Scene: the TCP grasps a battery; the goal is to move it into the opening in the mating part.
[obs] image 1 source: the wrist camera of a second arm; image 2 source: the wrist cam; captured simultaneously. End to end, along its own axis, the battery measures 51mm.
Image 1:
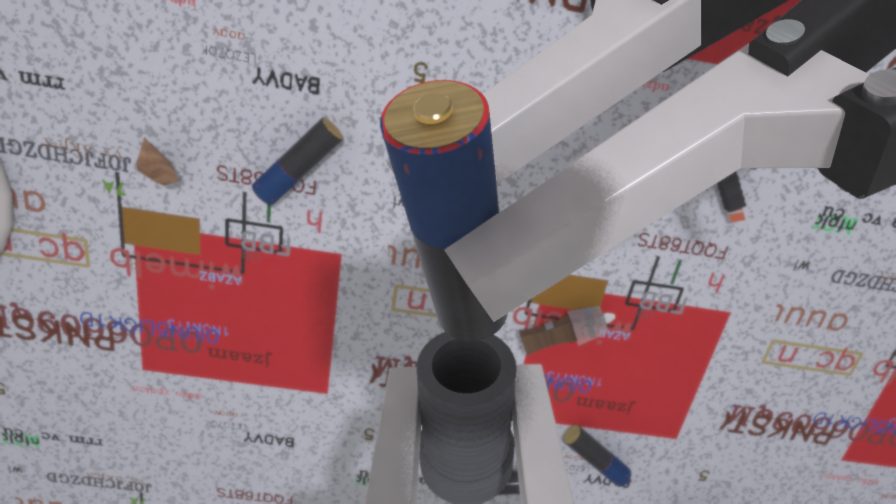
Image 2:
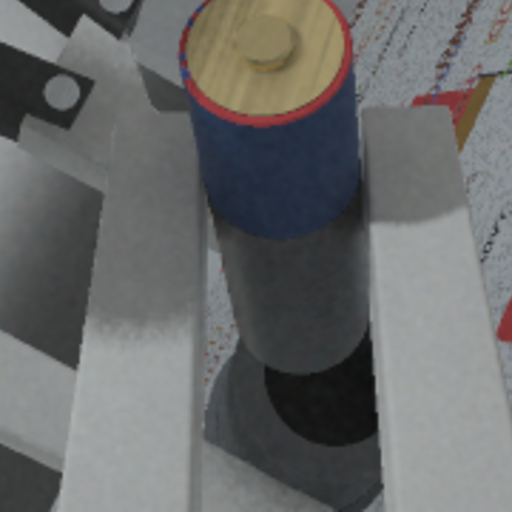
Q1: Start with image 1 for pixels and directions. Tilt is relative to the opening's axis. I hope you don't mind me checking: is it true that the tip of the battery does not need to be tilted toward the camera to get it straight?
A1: No
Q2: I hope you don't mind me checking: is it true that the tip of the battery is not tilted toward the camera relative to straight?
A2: Yes
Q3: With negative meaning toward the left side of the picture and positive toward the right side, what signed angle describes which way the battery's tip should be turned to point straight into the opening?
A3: -6°
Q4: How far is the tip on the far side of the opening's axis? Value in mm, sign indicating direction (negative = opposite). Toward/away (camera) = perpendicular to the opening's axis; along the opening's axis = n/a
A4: -6.2
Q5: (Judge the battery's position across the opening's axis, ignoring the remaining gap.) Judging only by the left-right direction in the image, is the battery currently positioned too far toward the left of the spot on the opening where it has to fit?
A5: No
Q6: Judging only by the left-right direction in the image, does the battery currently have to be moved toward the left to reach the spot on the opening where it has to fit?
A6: Yes
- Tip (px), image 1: [472, 310]
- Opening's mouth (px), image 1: [466, 364]
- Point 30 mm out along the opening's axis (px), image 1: [466, 270]
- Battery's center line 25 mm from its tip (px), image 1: [457, 232]
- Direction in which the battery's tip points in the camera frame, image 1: [0.13, 0.59, 0.80]
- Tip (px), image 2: [301, 308]
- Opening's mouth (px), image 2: [333, 372]
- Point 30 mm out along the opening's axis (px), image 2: [366, 314]
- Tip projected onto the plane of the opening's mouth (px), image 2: [281, 357]
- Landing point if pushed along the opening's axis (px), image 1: [471, 386]
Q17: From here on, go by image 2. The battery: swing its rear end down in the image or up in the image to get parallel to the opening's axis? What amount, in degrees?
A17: 11° down
